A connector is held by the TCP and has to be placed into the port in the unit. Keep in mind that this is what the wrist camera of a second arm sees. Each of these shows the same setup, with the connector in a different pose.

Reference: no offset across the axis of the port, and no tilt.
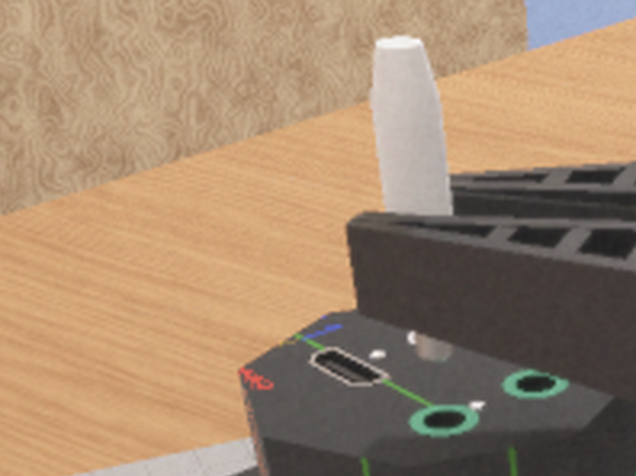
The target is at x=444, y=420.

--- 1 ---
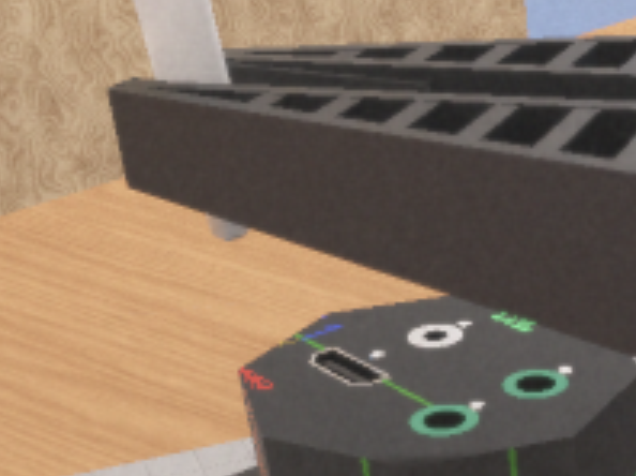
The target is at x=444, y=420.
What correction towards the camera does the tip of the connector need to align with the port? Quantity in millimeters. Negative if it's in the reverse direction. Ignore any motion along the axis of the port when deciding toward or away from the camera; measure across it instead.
11
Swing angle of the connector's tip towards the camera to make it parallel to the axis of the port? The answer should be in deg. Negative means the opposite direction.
6
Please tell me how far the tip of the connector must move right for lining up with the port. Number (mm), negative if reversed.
25
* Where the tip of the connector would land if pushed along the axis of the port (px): x=266, y=405

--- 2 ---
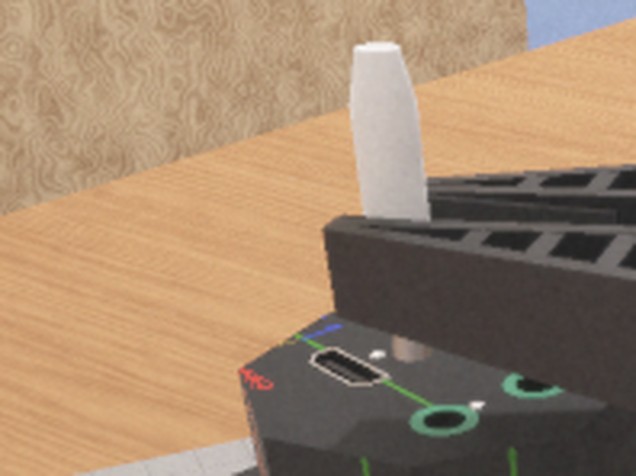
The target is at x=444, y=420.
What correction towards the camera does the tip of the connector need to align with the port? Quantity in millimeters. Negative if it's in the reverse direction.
4
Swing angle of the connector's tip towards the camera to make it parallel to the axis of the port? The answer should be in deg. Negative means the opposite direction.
-3
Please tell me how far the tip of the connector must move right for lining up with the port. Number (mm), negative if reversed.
3
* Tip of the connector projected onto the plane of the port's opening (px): x=420, y=411

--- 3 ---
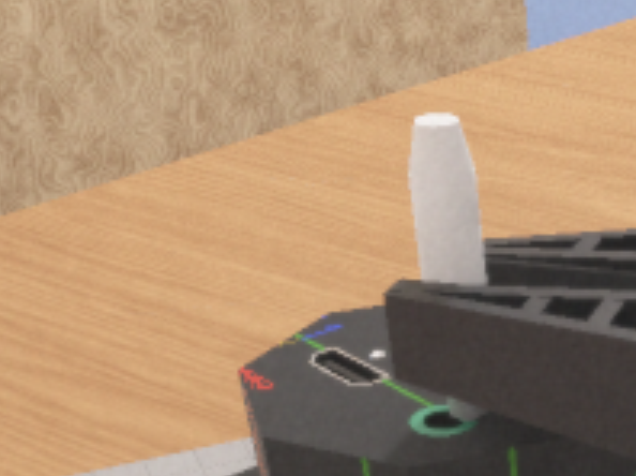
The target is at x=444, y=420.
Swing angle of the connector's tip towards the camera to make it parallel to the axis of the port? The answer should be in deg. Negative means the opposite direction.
0
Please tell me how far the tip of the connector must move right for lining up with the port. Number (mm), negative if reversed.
-4
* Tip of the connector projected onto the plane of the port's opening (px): x=469, y=418
